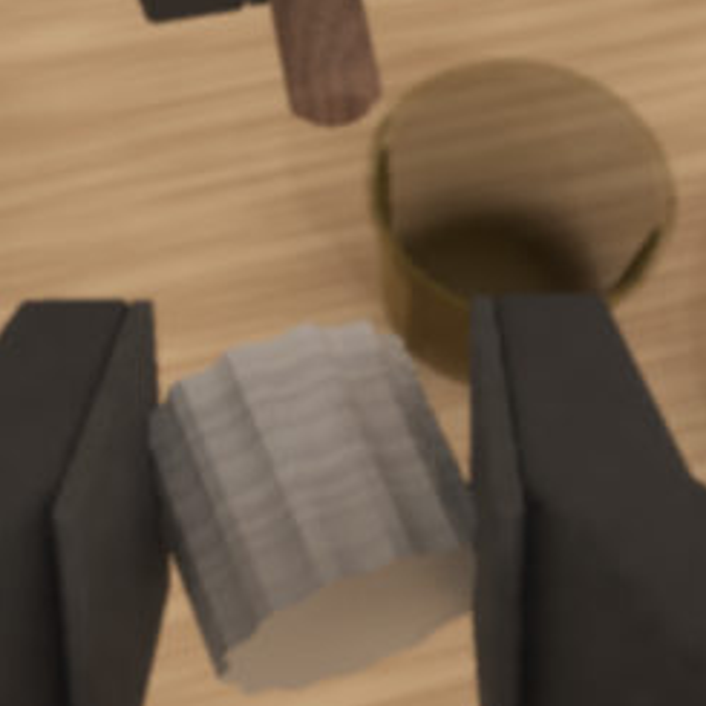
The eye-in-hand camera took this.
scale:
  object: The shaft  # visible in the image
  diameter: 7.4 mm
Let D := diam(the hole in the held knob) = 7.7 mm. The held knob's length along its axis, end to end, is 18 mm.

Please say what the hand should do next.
Swing the held knob's rear end 11 deg left and 4 deg away from the camera, pivoting on its leading end. Move the held knob 9.2 mm right and 1.5 mm towards the camera. Then slide it straight on.
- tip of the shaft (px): (338, 111)
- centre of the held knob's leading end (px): (270, 403)
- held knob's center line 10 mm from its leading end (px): (319, 520)
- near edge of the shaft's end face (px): (336, 95)
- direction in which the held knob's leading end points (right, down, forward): [-0.38, -0.84, 0.40]
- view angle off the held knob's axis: 65 deg
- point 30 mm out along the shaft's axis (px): (412, 470)
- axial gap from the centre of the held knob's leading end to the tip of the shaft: 22.3 mm
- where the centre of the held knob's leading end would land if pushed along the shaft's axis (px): (223, 142)
